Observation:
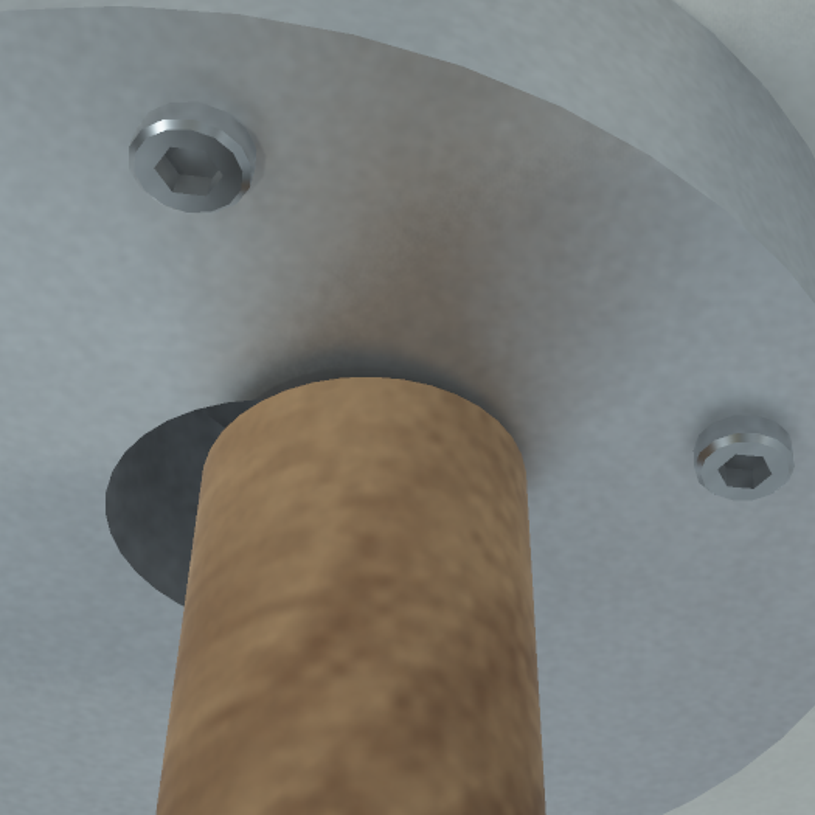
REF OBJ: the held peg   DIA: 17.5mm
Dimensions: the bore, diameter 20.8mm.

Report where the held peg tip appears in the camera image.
(367, 488)
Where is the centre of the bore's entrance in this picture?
(294, 527)
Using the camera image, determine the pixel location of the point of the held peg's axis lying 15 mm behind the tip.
(358, 726)
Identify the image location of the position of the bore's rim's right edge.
(474, 552)
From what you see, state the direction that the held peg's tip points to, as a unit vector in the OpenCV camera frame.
[-0.13, -0.66, 0.74]
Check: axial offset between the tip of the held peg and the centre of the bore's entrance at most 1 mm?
Yes
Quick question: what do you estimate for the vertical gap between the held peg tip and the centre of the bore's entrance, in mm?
1.0 mm
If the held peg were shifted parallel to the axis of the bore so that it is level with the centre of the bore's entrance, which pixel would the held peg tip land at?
(369, 474)
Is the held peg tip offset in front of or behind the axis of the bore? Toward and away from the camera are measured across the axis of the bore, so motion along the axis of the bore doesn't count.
In front
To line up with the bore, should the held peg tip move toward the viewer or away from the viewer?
Away
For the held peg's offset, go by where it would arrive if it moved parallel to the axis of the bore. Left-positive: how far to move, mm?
3.5 mm
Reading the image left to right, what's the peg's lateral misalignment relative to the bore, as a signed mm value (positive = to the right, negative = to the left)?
+3.5 mm
